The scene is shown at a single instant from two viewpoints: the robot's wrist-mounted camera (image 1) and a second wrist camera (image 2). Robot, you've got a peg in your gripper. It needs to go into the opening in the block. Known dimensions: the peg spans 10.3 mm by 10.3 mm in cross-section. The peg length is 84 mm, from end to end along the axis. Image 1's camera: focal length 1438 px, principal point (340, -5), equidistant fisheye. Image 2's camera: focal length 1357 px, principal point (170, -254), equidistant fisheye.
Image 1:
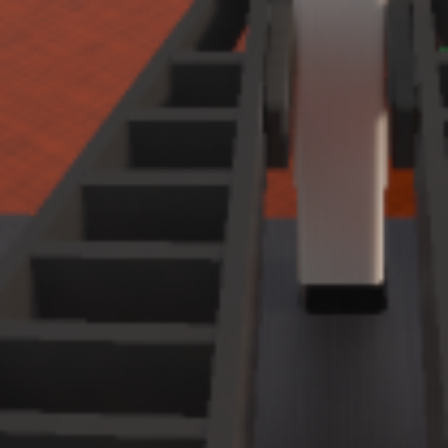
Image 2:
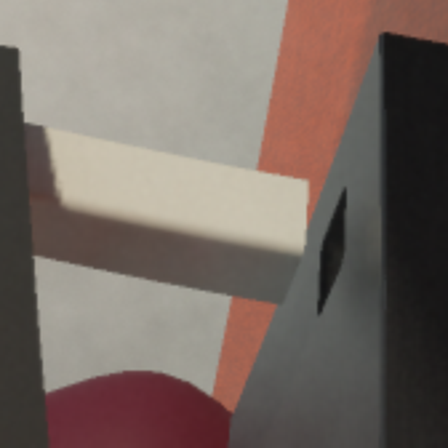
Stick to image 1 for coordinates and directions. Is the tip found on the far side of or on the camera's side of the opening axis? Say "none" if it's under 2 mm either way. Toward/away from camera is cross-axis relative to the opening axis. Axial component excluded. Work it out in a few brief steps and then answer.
Image 1: tip at (340, 258), opening at (344, 286)
Image 2: tip at (294, 243), opening at (331, 251)
Let g be the gap along the axis, d the offset away from image 1's camera, and s the offset to the right in image 1
s ≈ -0.5 mm
In image 1 it looks 3.4 mm out along the axis: 0.77 g + 0.64 d = 3.4
In image 2 it looks -0.2 mm across the axis (down is positive): -0.75 d - 0.66 s = -0.2
Solving: g = 3.8 mm, d = 0.7 mm
So: none
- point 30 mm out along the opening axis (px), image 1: (344, 82)
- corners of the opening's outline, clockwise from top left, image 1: (302, 260), (385, 260), (387, 313), (300, 313)
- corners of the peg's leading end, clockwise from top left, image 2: (308, 175), (304, 249), (280, 310), (285, 237)
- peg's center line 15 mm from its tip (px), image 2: (152, 215)
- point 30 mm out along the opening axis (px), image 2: (45, 194)
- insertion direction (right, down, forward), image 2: [0.98, 0.21, -0.01]
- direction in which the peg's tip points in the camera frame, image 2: [0.98, 0.21, -0.01]
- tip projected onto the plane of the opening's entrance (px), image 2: (330, 249)
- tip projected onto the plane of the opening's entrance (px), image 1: (340, 282)
